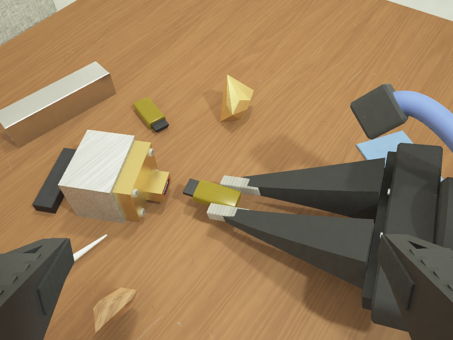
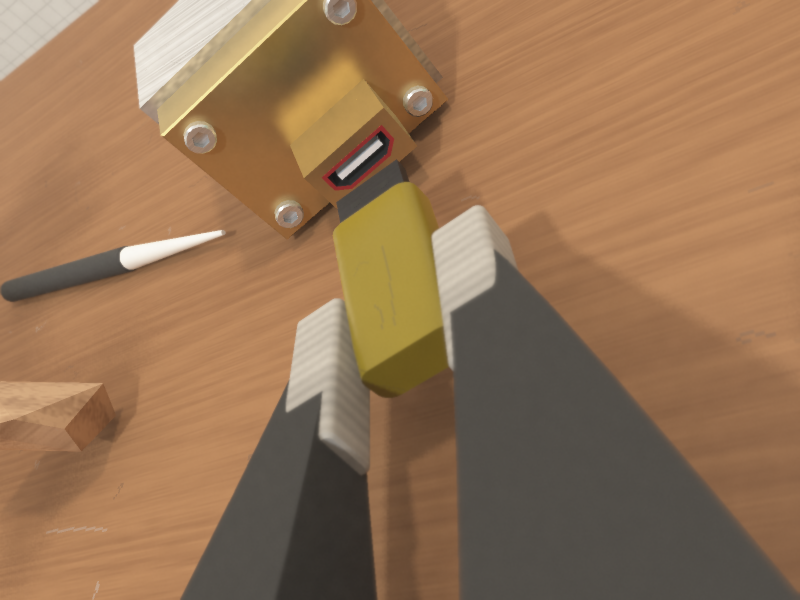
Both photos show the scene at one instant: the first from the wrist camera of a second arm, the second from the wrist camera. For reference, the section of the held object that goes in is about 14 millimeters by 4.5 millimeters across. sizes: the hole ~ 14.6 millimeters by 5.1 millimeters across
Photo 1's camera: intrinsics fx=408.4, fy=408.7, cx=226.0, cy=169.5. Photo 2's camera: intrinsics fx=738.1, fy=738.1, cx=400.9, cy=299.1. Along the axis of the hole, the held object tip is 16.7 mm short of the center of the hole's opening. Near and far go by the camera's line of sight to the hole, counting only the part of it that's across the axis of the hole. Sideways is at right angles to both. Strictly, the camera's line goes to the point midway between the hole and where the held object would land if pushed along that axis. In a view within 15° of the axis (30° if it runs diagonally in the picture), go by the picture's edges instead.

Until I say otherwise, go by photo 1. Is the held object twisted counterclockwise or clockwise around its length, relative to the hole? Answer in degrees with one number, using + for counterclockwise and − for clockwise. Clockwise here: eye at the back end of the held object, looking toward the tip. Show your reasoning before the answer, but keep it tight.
Across its tip, its midline runs from (182, 193) to (190, 179)
Matched to the hole, that would run from (182, 193) to (190, 179)
So it's rolled about 0°
=> 0

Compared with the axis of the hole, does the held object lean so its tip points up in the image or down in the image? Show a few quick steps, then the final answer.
Tip at (186, 186)
30 mm back along its center line: (222, 197)
If it were straight, that would be at (224, 192)
The difference has a component of 5.8 px down in the image
At about 1.3 px/mm, that's 5.8 / 1.3 = 4.5 mm
Its back end leans asin(4.5 / 30) = 9° that way, so its tip points up in the image
=> up

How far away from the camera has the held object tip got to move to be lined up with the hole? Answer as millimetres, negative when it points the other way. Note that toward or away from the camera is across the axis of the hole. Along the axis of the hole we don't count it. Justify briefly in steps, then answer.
Photo 1: tip at (186, 186), hole at (166, 187)
Photo 2: tip at (373, 187), hole at (361, 161)
Let g be the gap along the axis, d the offset away from photo 1's camera, and s the offset downward in photo 1
s ≈ -2.7 mm
In photo 1 it looks 15.2 mm out along the axis: 0.96 g + 0.27 d = 15.2
In photo 2 it looks -0.4 mm across the axis (right is positive): 0.72 d - 0.7 s = -0.4
Solving: g = 16.7 mm, d = -3.2 mm
=> 3.2

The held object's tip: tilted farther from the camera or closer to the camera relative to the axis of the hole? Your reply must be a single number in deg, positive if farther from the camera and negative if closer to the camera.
4
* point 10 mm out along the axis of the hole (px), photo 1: (178, 189)
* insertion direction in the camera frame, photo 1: [-0.98, -0.14, 0.14]
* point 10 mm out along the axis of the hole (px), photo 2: (374, 185)
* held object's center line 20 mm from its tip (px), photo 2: (391, 259)
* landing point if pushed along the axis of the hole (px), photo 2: (350, 147)
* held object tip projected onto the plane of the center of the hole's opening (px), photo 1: (166, 183)

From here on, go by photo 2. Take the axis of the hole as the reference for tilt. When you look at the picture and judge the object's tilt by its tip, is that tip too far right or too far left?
The tip is too far right.

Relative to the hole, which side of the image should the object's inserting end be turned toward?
Left

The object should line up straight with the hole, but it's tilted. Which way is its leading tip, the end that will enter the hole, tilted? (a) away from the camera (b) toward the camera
b

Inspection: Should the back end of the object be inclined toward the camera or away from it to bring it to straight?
The back end should be inclined 3° toward the camera.
